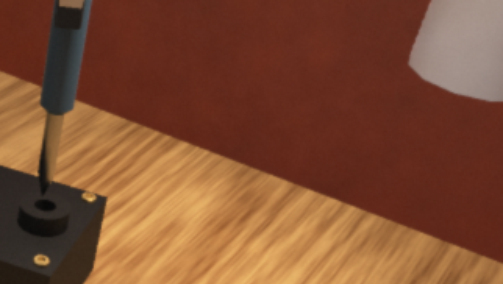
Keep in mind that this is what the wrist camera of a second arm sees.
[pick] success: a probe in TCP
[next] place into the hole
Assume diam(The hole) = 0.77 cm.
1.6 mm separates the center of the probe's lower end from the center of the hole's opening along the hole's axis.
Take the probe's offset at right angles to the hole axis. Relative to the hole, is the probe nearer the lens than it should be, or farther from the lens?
Farther
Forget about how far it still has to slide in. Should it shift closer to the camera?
Yes
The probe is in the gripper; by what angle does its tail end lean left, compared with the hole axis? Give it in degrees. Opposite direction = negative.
0
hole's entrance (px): (45, 205)
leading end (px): (42, 195)
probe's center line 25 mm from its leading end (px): (53, 128)
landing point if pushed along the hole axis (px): (42, 199)
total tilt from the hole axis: 2°
